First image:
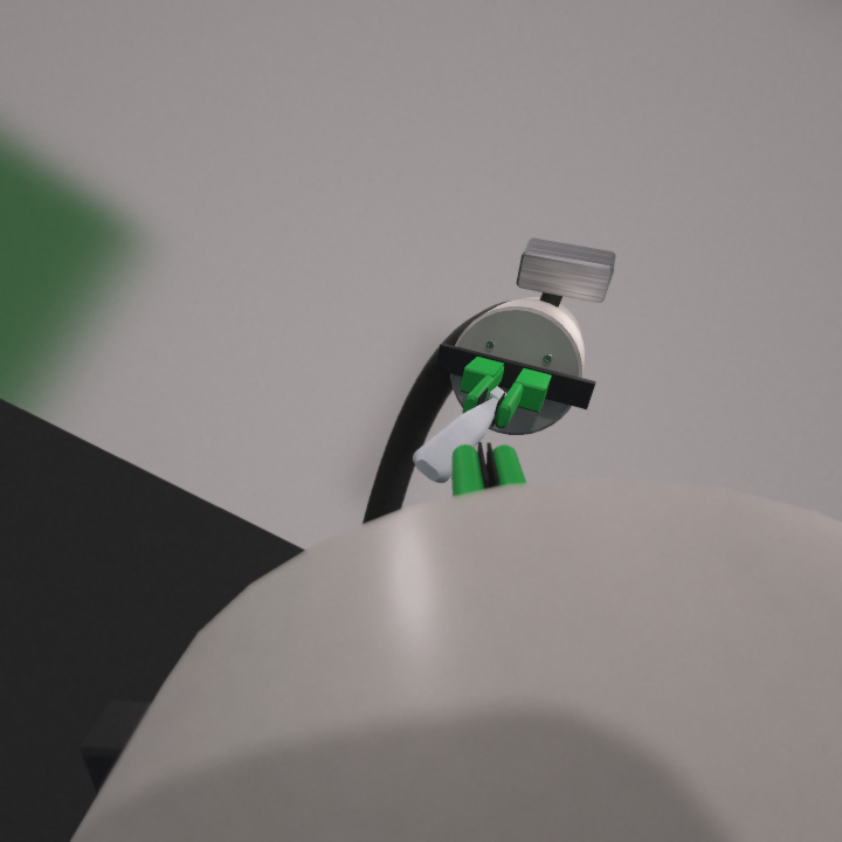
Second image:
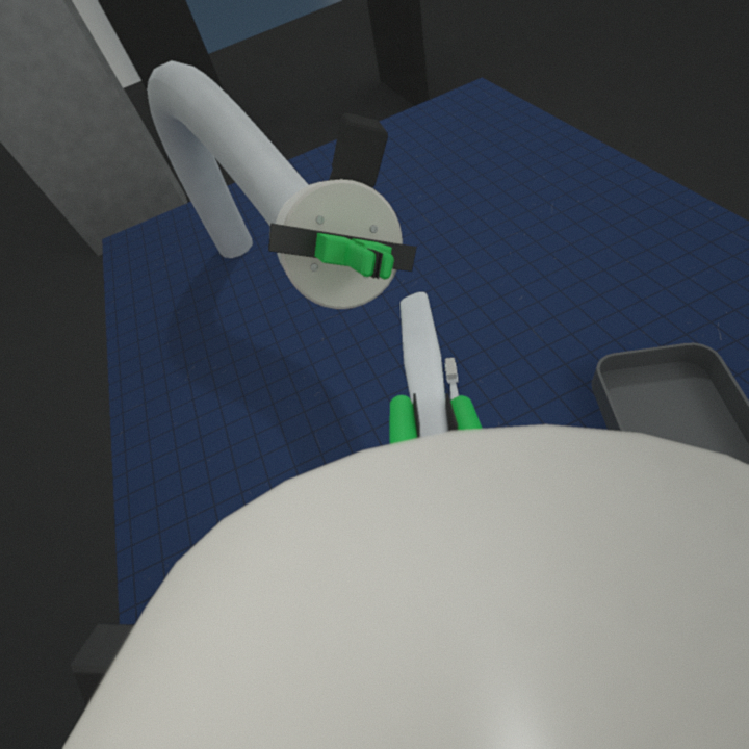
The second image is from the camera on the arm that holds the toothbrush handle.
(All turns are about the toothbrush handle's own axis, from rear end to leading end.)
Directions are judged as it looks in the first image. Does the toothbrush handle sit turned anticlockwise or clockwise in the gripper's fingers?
Clockwise
